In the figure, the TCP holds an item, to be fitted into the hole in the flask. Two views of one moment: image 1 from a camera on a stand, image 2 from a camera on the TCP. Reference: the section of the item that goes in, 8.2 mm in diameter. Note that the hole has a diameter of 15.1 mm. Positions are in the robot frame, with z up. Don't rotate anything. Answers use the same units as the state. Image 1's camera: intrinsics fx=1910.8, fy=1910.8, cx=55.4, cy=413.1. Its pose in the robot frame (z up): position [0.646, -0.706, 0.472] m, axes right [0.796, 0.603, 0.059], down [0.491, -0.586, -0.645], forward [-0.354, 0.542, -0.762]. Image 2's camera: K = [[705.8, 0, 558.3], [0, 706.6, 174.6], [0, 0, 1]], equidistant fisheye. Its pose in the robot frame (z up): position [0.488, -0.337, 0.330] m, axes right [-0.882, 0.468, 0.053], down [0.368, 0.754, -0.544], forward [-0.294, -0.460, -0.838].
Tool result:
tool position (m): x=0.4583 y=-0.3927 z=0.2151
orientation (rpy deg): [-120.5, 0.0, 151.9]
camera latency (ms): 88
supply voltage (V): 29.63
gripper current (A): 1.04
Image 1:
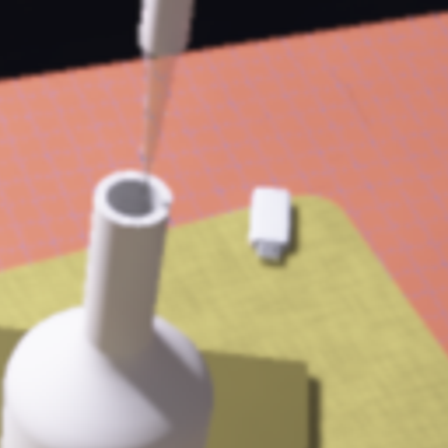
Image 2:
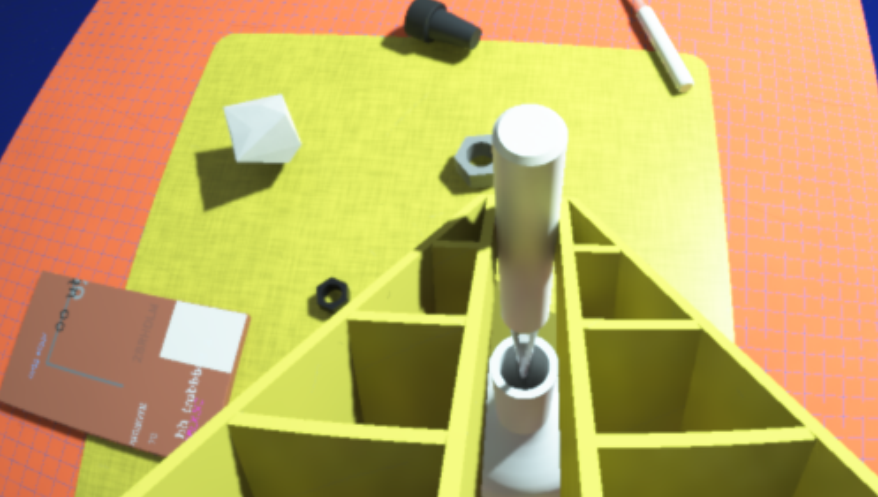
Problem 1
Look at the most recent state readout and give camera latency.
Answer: 88 ms
